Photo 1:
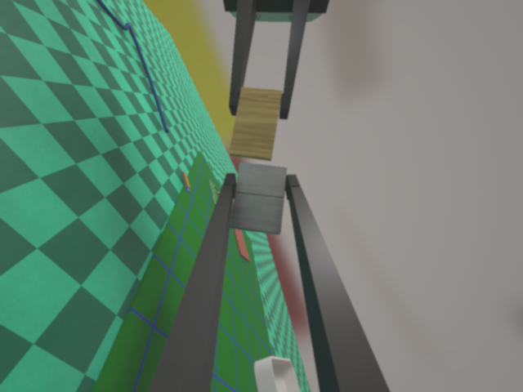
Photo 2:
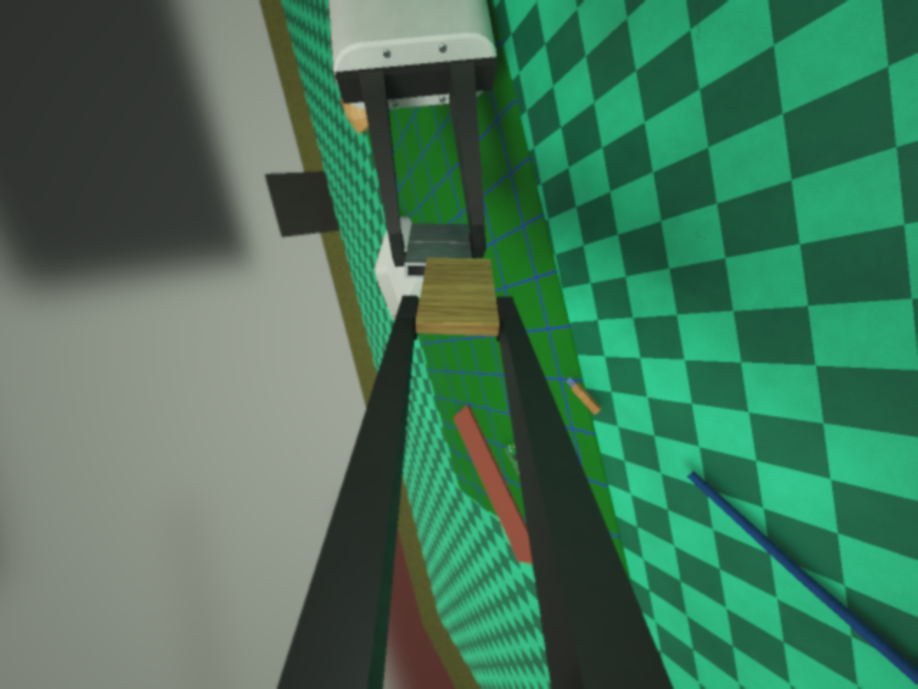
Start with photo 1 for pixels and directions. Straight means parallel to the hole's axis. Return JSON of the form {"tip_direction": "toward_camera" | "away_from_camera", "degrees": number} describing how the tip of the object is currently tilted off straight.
{"tip_direction": "away_from_camera", "degrees": 3.7}

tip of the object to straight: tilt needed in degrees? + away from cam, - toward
-3.7°

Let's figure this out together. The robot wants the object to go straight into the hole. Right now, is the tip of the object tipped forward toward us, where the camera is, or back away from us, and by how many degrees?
Back away from us, 3.7 degrees.

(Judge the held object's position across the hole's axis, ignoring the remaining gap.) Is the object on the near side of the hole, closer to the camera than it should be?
Yes

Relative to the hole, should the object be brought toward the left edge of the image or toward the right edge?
It should be brought toward the right edge.

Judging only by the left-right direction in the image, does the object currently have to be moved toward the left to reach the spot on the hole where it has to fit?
No

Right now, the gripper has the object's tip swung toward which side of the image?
Left

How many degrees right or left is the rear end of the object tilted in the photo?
1.8° right.
